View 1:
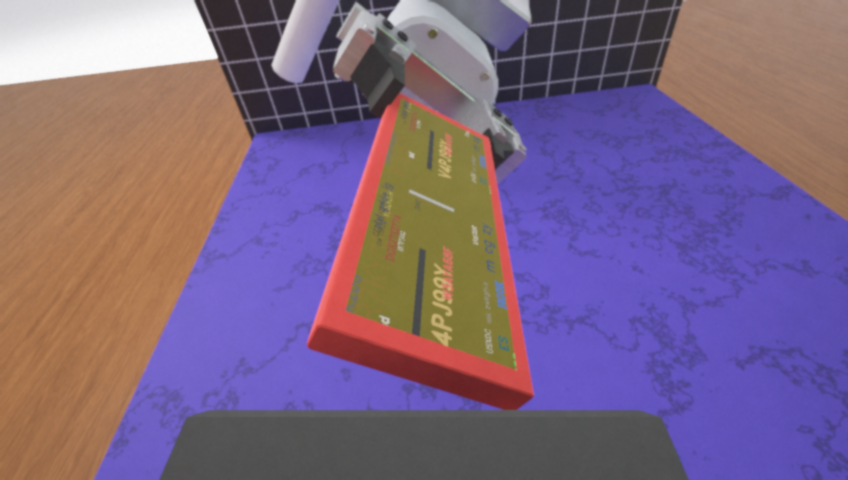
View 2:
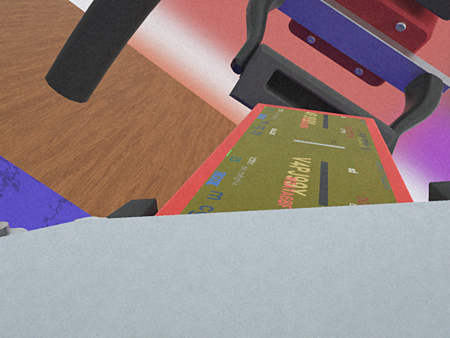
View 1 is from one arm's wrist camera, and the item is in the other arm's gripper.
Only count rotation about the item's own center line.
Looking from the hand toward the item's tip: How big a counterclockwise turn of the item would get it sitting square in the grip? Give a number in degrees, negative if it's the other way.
12
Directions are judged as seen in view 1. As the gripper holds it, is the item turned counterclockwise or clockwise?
counterclockwise
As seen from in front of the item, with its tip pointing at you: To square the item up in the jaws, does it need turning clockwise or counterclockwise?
clockwise
